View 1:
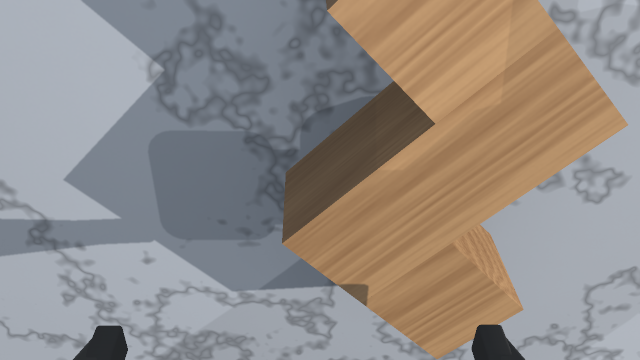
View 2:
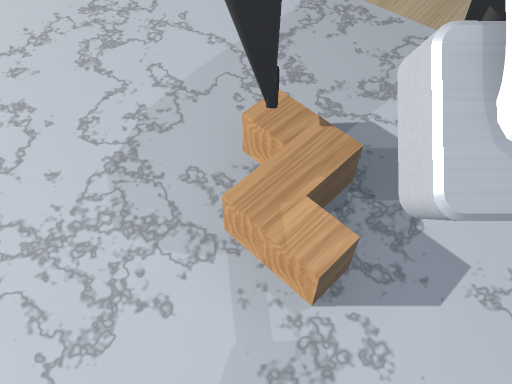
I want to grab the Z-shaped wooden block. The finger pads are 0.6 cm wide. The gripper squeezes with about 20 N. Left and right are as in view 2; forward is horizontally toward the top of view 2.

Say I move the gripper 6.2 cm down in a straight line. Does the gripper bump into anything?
Yes
